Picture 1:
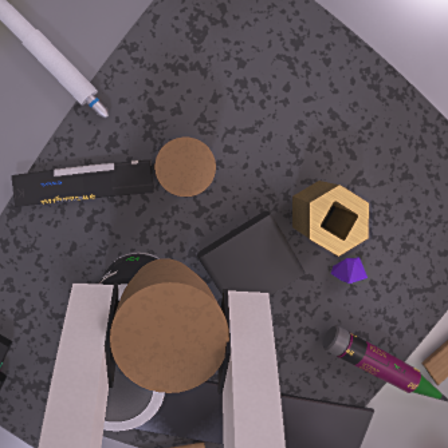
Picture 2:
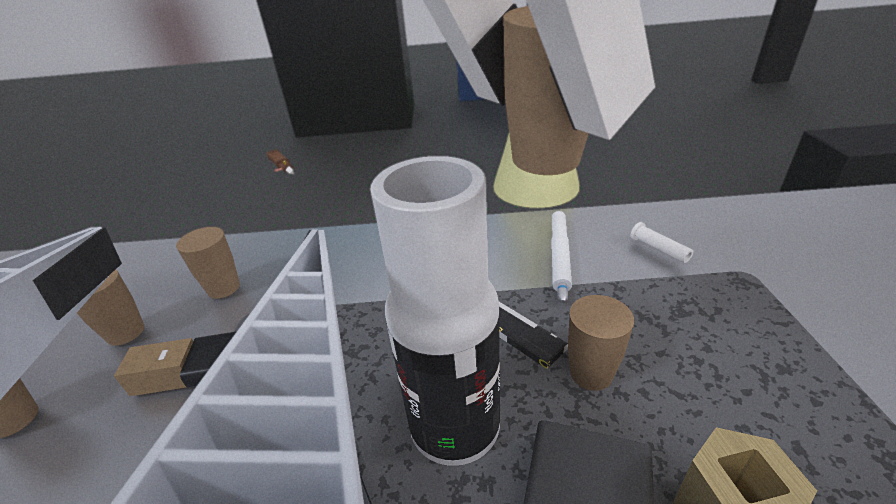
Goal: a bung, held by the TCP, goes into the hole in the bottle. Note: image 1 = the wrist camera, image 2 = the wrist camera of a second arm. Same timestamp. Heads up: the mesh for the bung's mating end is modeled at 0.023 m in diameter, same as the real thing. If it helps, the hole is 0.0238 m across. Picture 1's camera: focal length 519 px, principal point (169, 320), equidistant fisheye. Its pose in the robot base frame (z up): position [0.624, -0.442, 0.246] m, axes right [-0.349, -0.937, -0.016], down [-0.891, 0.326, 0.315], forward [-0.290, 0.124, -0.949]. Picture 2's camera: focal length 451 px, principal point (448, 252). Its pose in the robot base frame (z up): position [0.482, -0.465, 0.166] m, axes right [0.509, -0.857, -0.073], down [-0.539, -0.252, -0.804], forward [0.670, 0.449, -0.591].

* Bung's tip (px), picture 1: (164, 291)
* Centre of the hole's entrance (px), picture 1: (112, 386)
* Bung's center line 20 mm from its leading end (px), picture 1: (167, 315)
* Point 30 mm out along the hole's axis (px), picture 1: (98, 440)
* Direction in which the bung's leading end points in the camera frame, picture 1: [-0.04, -0.33, 0.94]
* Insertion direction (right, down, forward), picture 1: [0.02, -0.31, 0.95]
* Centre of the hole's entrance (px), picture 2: (427, 180)
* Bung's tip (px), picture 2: (545, 158)
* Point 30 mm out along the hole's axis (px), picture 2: (414, 61)
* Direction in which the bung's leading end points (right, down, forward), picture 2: [0.06, 0.77, 0.63]
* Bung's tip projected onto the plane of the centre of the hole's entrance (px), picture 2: (545, 161)
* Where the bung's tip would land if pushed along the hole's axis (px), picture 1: (165, 290)
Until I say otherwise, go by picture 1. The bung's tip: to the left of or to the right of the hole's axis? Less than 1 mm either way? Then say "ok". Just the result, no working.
Right
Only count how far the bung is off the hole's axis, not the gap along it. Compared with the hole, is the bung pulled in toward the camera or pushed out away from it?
Pulled in
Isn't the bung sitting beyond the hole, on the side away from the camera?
No
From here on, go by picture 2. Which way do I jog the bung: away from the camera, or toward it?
toward
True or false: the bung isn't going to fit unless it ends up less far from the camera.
True
